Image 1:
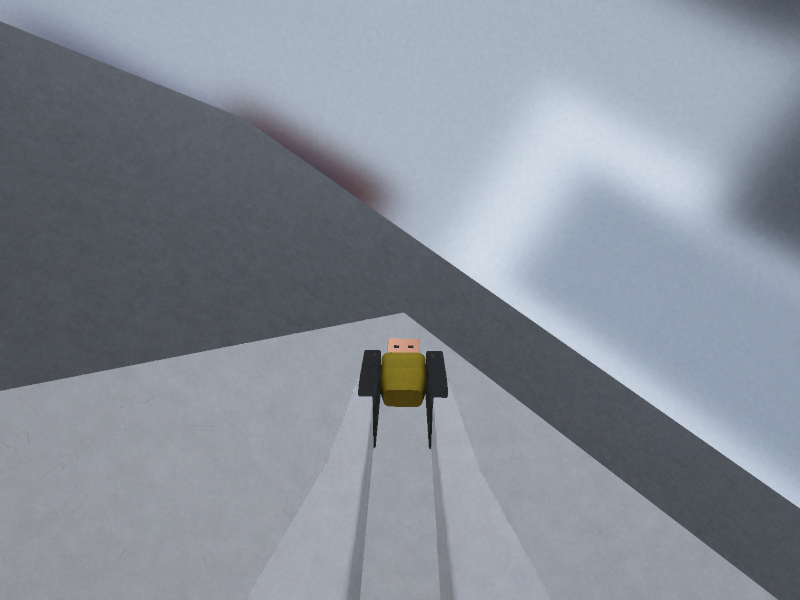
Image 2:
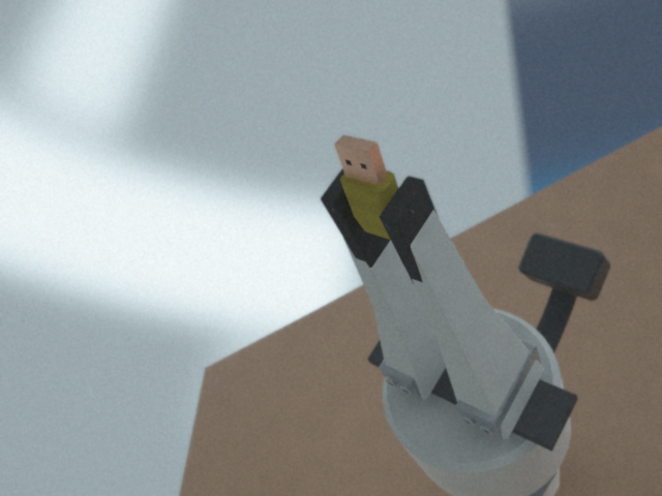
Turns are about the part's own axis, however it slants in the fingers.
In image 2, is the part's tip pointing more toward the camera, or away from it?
Toward

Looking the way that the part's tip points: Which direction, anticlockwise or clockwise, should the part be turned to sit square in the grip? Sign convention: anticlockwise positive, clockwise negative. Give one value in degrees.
0
